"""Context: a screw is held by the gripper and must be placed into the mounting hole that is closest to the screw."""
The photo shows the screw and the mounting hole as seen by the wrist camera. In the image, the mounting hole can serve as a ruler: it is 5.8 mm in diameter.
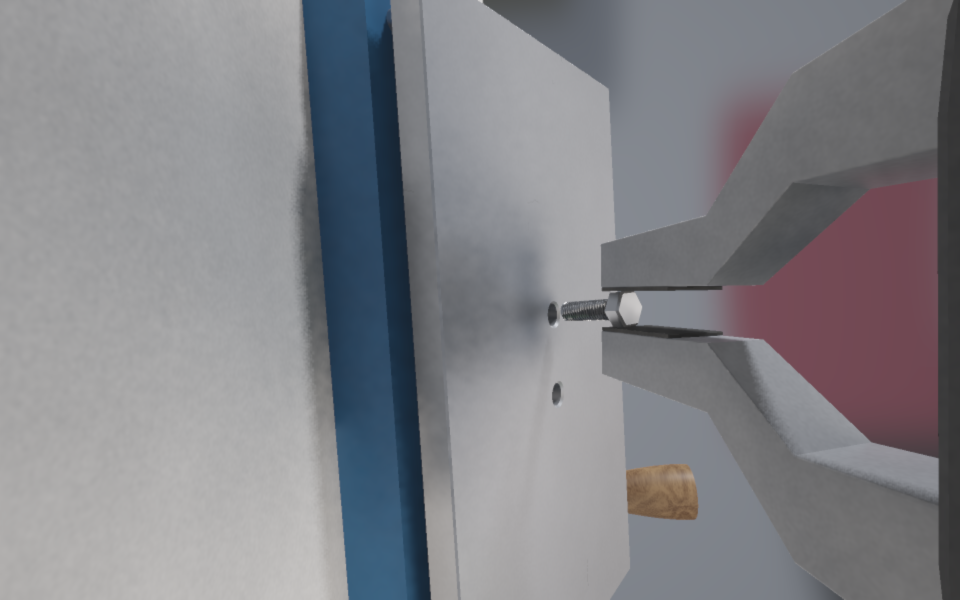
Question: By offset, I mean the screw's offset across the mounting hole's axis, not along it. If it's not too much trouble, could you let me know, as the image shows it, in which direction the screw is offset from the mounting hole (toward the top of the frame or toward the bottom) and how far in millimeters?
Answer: Toward the top of the frame, 1 mm
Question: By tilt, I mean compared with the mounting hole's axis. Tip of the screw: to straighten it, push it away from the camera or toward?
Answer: Toward
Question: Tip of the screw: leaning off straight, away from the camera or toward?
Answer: Away
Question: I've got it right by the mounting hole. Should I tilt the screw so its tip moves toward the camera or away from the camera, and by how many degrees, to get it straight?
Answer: Tip toward the camera, 21°
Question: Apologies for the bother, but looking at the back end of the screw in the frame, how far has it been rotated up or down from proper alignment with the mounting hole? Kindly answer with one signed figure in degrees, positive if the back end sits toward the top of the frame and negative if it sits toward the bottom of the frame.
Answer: +2°
